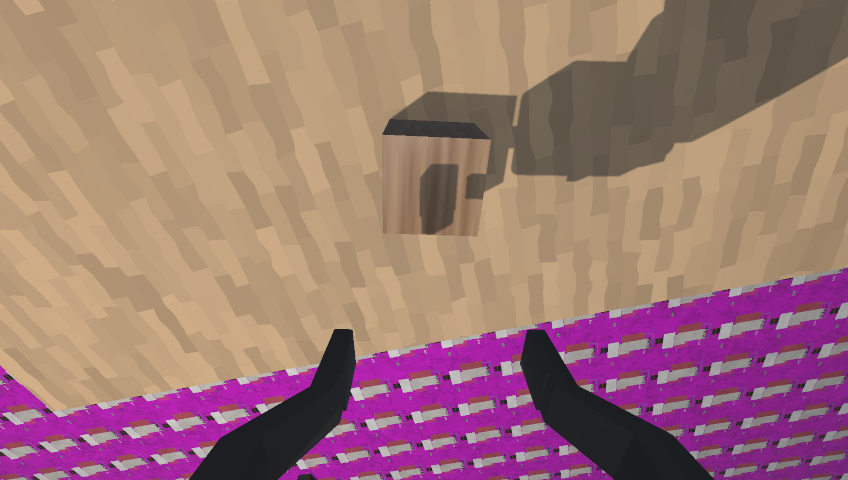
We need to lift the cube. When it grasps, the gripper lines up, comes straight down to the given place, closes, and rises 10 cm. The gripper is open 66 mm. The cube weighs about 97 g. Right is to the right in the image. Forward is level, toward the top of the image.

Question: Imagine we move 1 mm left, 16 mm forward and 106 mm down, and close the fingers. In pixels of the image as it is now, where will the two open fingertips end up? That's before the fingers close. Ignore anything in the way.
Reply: (377, 206) and (478, 207)

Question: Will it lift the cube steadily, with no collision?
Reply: Yes
